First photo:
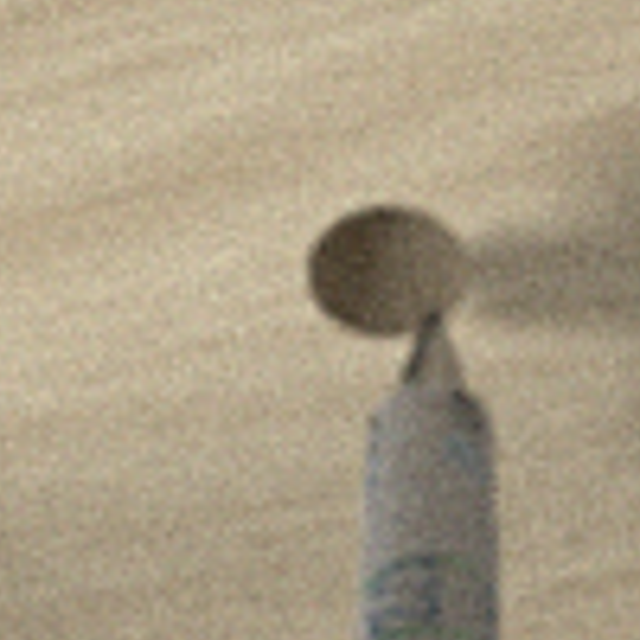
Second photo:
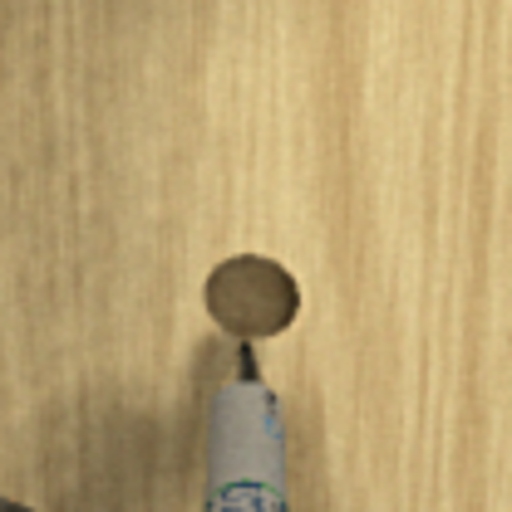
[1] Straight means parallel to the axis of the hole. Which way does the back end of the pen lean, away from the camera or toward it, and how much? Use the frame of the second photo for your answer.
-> Toward the camera, 1.8 degrees.

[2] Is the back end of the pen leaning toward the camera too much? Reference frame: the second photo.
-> Yes

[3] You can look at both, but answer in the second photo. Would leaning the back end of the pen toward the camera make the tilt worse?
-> Yes

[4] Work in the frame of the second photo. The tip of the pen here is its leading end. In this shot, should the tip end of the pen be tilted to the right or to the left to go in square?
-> It should be tilted to the right.

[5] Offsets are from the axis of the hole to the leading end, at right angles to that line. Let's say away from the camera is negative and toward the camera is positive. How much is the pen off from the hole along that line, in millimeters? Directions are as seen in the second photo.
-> -3 mm

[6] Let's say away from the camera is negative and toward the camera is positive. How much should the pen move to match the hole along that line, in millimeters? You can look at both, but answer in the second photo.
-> +3 mm
